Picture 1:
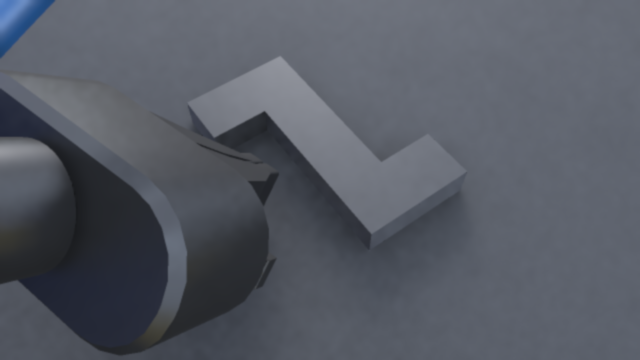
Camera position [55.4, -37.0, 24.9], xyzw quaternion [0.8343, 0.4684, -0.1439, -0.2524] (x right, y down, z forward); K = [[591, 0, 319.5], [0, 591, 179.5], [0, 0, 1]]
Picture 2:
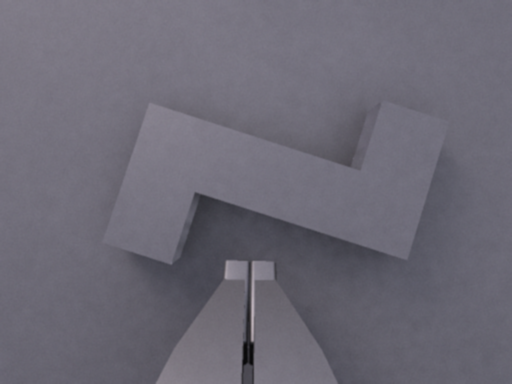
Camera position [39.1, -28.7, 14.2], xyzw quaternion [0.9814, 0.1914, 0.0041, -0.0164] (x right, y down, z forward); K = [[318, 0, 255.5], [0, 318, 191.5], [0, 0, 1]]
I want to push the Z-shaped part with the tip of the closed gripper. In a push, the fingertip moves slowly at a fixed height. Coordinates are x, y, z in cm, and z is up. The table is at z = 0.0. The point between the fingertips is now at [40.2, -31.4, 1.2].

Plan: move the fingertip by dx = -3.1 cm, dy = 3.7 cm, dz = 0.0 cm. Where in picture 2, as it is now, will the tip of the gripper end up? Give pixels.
[214, 162]

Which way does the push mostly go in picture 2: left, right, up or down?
up

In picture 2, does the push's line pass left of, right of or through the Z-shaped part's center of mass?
Left of it

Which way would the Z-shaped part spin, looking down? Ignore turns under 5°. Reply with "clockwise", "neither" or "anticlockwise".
clockwise
